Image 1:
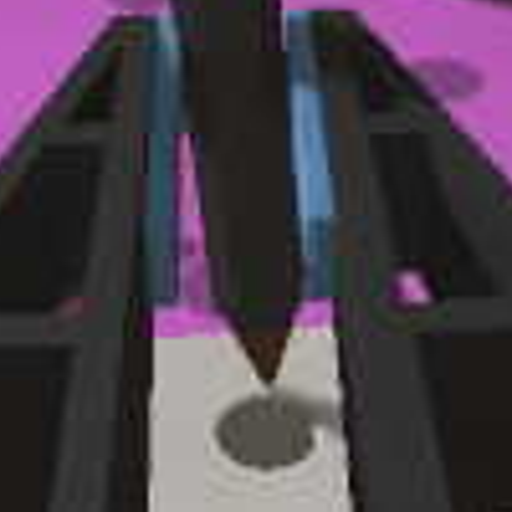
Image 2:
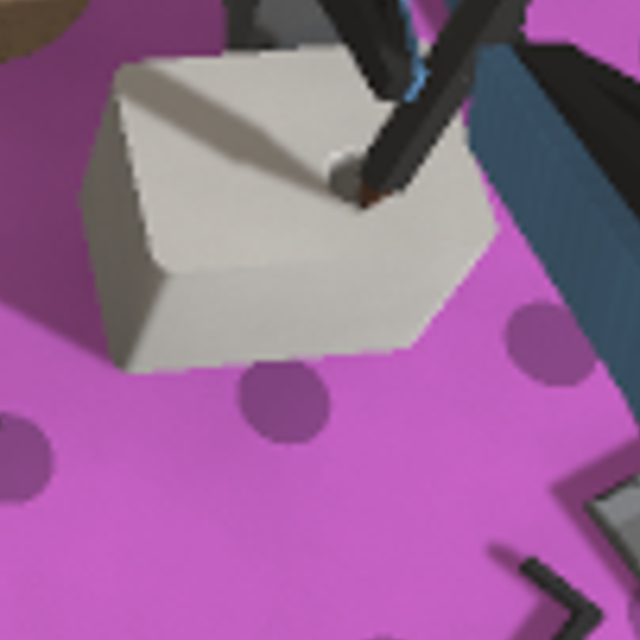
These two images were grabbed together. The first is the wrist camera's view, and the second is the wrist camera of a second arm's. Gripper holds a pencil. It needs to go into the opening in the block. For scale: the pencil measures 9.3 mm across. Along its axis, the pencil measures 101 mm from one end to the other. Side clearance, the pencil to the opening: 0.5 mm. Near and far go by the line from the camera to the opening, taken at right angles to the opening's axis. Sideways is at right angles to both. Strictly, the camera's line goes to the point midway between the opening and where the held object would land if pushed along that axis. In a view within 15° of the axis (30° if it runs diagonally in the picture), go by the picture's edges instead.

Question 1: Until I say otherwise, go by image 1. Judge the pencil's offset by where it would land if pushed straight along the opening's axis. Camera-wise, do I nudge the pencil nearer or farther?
nearer

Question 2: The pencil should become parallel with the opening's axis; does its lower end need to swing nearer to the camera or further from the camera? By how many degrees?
3.6 deg nearer

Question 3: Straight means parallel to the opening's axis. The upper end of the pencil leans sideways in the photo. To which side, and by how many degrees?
Left, 3.6°

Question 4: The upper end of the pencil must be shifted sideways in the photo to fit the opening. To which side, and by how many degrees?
Right, 3.6°
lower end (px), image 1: [268, 384]
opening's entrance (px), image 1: [268, 430]
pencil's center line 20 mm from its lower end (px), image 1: [253, 245]
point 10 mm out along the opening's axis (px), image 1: [267, 359]
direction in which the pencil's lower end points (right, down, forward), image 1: [0.11, 0.83, 0.55]
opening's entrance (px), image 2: [354, 177]
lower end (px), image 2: [360, 209]
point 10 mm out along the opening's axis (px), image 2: [370, 149]
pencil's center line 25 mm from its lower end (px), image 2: [410, 131]
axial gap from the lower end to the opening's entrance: 0.2 mm
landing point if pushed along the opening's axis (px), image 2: [360, 210]
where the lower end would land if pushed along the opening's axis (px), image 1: [268, 385]
